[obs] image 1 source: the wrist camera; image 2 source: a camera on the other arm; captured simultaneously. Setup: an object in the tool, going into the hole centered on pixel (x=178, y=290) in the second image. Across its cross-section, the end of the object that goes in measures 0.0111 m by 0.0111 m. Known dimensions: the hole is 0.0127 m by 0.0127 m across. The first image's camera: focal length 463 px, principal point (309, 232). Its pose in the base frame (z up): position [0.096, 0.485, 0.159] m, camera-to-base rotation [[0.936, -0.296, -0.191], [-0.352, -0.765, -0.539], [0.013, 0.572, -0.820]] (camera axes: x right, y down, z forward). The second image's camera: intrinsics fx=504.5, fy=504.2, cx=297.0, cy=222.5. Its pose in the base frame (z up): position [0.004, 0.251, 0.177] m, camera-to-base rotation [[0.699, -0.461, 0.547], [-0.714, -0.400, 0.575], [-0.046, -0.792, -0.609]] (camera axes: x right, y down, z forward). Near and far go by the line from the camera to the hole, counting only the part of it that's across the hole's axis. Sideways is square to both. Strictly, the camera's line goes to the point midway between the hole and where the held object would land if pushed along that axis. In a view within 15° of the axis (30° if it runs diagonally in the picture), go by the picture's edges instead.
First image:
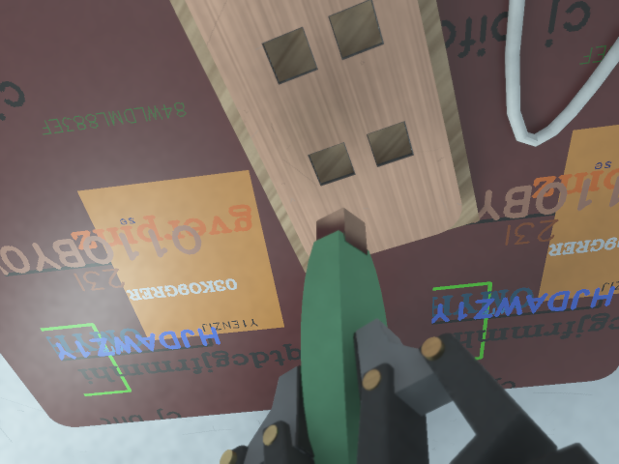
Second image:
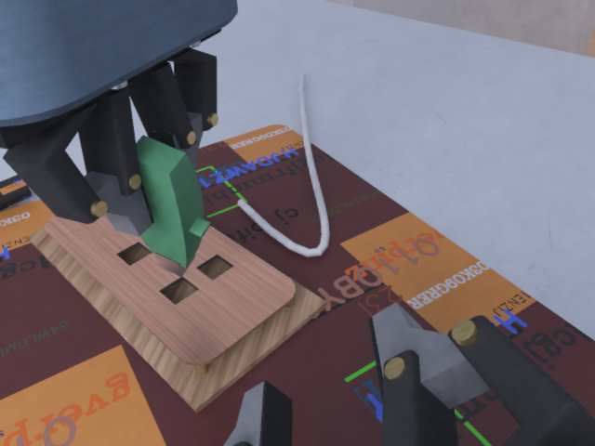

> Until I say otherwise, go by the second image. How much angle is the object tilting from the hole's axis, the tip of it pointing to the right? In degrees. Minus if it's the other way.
-1

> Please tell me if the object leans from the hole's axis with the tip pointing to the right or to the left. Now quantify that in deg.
left, 1 degree

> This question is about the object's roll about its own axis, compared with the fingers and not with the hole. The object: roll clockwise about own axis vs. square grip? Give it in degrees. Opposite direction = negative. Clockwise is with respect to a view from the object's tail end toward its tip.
-3

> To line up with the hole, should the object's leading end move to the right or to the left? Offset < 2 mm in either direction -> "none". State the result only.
left

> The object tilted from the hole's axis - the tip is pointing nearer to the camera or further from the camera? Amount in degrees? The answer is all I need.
further, 22 degrees

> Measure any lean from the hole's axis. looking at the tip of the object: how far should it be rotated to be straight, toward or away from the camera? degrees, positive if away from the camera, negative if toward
-22°

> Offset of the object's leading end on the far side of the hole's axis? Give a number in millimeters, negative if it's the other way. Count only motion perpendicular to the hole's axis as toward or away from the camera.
-8.0

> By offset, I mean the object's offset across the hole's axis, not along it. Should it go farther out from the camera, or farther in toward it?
Farther out from the camera, 8.0 mm.

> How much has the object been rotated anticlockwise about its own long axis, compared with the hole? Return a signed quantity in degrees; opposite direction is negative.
21

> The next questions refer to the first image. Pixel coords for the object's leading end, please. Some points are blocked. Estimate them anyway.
(340, 221)

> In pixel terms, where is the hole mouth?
(332, 164)

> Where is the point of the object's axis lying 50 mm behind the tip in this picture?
(348, 378)

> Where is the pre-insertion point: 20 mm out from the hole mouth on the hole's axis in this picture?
(335, 193)

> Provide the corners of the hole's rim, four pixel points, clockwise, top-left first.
(308, 155), (343, 143), (354, 174), (321, 185)

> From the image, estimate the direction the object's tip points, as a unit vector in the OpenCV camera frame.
[0.00, -0.84, 0.55]

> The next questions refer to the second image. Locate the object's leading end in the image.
(177, 261)

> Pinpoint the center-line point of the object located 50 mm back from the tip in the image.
(163, 193)

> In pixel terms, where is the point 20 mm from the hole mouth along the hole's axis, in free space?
(170, 257)

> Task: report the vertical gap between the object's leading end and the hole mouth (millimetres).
23.3 mm

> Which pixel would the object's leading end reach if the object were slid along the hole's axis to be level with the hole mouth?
(187, 300)

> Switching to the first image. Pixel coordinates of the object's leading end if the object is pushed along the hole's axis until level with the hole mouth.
(336, 185)

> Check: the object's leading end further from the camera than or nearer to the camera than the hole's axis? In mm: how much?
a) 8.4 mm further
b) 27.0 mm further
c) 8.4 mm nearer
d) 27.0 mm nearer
a

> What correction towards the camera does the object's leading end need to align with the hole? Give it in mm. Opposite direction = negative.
8.4
